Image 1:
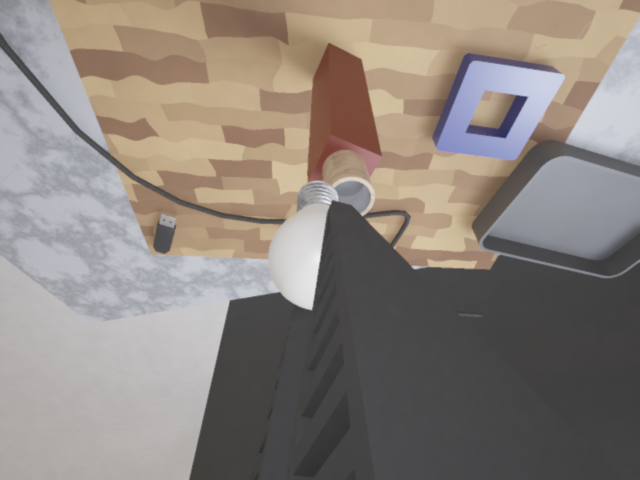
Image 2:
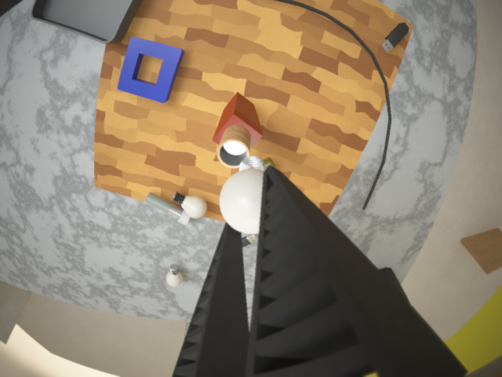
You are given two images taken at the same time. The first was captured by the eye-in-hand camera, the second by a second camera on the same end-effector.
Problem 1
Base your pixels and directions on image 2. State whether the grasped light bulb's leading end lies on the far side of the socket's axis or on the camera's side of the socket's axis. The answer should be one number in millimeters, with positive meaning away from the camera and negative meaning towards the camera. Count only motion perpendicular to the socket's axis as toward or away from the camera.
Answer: +4
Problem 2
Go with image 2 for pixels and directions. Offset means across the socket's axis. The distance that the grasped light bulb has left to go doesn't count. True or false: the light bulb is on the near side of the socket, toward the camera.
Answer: False
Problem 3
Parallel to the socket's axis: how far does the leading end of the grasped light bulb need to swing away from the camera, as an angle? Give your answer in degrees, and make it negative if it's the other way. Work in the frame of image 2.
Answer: -2
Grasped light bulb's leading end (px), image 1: (317, 196)
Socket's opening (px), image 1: (350, 199)
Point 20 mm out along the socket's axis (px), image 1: (357, 232)
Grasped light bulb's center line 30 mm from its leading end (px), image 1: (319, 256)
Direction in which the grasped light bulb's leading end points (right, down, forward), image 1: [-0.02, -0.65, 0.76]
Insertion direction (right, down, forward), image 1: [-0.05, -0.62, 0.79]
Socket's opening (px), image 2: (233, 154)
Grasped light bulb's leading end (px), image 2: (252, 166)
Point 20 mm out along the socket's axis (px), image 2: (228, 173)
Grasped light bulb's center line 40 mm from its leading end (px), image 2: (252, 215)
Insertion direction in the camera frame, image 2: [0.04, -0.58, 0.81]
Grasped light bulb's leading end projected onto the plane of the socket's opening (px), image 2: (252, 164)
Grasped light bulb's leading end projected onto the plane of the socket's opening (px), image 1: (317, 192)
